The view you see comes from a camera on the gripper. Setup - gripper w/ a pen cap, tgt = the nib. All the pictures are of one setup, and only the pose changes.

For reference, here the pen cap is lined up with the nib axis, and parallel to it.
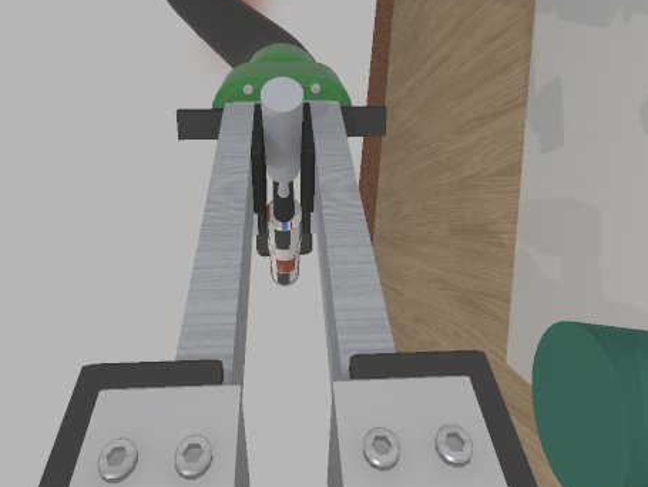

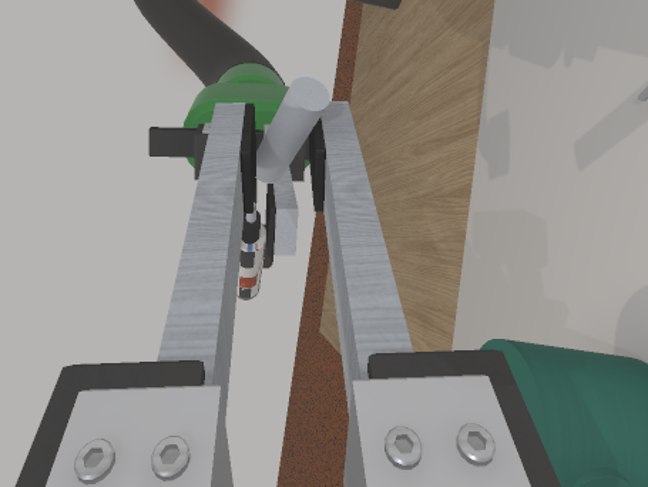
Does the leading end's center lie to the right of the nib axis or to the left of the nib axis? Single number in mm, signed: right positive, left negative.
3.5
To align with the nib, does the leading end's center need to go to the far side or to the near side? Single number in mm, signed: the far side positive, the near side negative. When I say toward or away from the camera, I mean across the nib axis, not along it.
-0.4
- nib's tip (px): (252, 204)
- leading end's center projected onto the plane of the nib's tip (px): (262, 204)
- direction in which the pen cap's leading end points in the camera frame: [-0.32, 0.55, 0.77]
